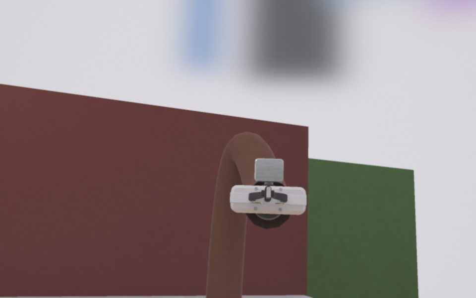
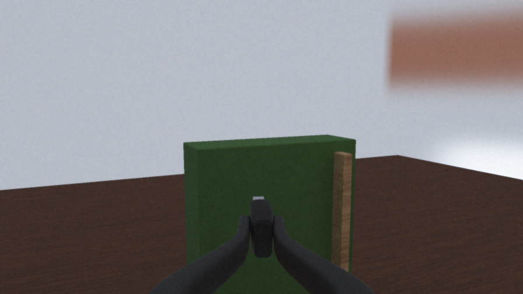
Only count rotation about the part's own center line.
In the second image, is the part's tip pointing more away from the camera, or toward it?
away
